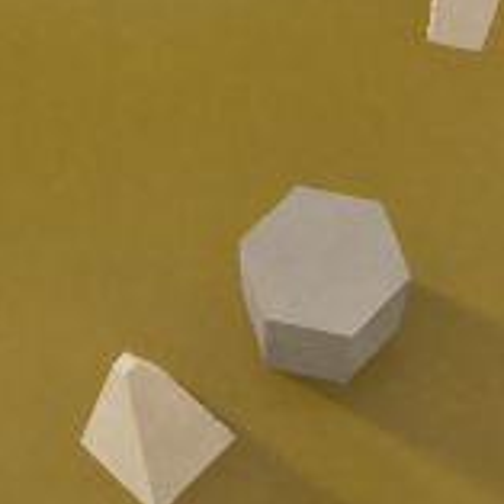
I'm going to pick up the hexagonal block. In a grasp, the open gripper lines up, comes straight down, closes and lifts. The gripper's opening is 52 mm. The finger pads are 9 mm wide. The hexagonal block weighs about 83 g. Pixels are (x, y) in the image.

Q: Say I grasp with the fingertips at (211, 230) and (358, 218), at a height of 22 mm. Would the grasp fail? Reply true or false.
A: true
